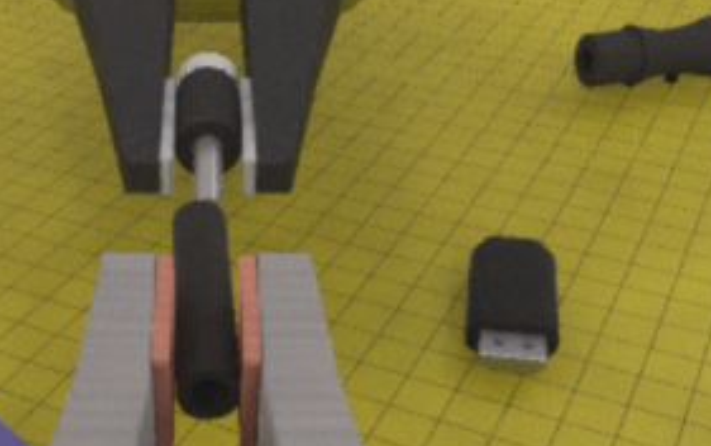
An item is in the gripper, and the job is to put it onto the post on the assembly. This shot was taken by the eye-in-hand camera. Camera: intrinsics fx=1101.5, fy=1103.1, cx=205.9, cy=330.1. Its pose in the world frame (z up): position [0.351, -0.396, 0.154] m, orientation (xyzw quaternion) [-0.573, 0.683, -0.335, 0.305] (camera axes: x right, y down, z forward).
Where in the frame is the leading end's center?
(199,222)
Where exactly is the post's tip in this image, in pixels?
(208,208)
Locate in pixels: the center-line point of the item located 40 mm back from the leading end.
(208,380)
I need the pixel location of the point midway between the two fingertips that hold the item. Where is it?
(206,309)
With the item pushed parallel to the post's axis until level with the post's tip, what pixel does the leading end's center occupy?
(199,197)
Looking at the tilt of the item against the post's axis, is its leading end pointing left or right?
left
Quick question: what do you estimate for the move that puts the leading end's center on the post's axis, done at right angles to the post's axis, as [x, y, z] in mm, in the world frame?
[-0.2, -1.4, -2.4]
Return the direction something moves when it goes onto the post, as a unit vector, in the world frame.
[0.99, -0.16, 0.02]
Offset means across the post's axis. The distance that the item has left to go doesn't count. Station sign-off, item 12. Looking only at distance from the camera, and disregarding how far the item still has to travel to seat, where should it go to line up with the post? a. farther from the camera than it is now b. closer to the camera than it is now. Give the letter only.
a
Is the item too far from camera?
No
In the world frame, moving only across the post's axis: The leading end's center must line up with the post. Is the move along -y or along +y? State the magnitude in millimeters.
-y, 1 mm
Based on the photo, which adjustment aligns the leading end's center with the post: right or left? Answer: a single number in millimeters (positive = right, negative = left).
2
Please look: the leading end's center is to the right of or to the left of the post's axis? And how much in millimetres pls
left, 2 mm
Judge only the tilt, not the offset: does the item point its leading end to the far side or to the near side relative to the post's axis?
near side
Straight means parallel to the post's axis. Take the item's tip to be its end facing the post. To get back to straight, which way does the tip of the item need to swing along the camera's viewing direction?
Away from the camera
